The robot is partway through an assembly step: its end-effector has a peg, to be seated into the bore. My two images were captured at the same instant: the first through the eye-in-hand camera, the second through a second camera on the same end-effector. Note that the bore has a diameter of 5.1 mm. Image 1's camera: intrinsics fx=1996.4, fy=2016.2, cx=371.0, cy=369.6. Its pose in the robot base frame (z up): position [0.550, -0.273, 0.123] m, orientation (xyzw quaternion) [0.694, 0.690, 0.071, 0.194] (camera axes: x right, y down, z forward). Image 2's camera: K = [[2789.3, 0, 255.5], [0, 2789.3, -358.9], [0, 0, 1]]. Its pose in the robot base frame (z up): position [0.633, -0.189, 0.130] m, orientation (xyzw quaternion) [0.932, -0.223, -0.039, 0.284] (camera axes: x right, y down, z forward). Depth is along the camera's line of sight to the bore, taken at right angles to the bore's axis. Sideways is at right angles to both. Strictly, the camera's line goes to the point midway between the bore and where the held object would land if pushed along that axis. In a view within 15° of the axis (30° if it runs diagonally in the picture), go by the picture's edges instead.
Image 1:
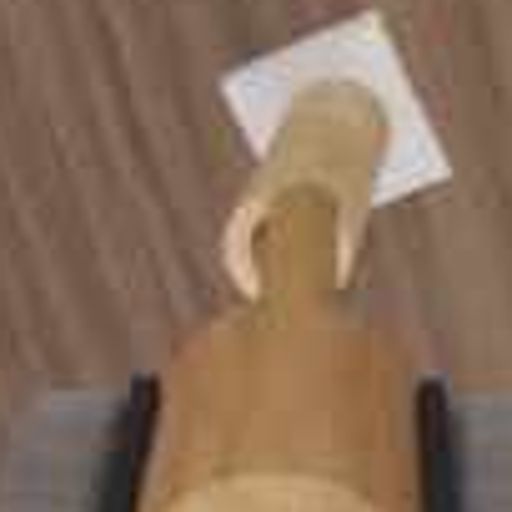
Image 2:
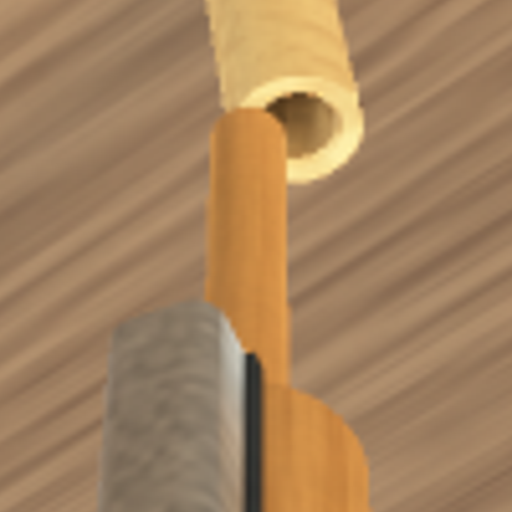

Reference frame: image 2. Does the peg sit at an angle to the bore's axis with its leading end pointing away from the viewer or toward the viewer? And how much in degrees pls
away, 6.6°
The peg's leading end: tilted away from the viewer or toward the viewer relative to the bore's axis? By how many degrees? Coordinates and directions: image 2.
away, 6.6°
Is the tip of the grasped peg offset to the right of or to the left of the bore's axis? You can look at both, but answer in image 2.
left
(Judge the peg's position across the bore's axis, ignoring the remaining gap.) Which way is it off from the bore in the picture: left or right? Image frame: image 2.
Left
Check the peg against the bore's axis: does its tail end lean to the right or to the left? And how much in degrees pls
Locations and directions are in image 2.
left, 5.9°
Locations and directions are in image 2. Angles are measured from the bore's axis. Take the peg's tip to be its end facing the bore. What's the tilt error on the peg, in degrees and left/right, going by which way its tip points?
5.9° right
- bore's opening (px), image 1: [287, 252]
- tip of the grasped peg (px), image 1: [303, 215]
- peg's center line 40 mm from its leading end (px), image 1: [282, 500]
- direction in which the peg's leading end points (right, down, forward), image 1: [-0.01, -0.39, 0.92]
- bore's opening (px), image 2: [296, 129]
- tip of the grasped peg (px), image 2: [248, 138]
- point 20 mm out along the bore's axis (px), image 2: [343, 359]
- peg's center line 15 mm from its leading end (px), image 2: [246, 288]
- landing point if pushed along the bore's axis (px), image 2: [247, 133]
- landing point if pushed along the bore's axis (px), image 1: [304, 212]
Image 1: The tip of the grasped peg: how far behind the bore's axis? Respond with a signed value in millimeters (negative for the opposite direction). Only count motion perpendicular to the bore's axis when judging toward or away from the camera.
-3.0
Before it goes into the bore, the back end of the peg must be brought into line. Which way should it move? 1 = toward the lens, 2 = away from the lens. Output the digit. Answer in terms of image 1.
2
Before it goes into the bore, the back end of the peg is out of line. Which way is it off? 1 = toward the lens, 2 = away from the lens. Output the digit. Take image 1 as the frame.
1
